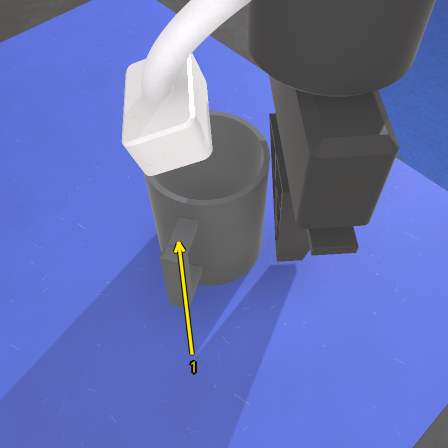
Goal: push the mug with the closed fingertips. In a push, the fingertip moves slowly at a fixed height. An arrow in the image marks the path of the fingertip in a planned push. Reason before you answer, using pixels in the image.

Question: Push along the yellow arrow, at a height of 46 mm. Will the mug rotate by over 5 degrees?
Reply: Center of mass: [206, 215]
Path: [192, 353] to [178, 243]
Looking along the push, its line passes 19 mm left of the center of mass.
Pushing on the left turns it clockwise.
Answer: Yes
